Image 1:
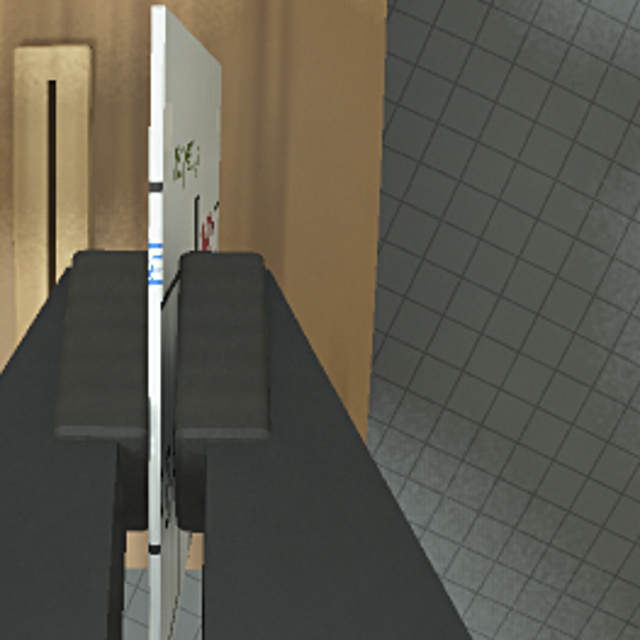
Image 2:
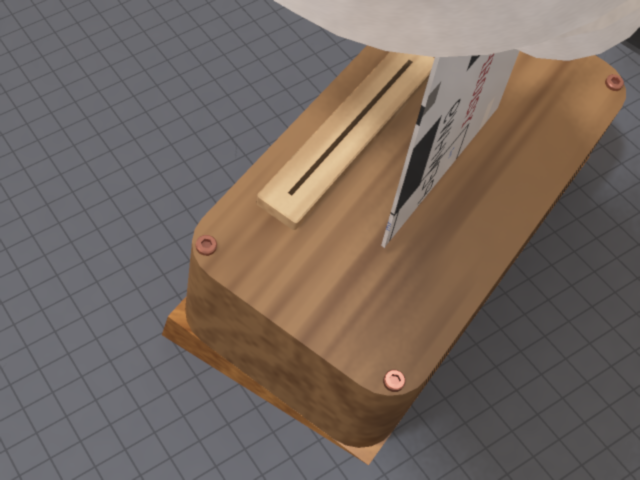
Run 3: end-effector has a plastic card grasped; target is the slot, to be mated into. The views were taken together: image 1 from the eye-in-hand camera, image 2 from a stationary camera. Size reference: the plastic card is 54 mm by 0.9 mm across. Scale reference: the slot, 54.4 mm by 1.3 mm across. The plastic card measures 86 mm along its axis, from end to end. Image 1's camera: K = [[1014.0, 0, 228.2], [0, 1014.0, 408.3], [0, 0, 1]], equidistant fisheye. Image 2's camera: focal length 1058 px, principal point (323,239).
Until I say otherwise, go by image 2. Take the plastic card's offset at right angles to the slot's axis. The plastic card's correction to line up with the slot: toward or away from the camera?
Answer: Away
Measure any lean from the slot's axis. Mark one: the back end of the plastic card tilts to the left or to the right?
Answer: left
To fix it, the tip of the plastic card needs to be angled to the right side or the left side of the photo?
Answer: It needs to be angled to the left side.
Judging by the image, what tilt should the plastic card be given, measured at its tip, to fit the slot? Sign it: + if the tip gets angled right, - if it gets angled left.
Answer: -4°
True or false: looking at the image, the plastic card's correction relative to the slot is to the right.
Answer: False
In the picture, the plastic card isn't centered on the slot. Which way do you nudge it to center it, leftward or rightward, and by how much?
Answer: Leftward, 25.1 mm
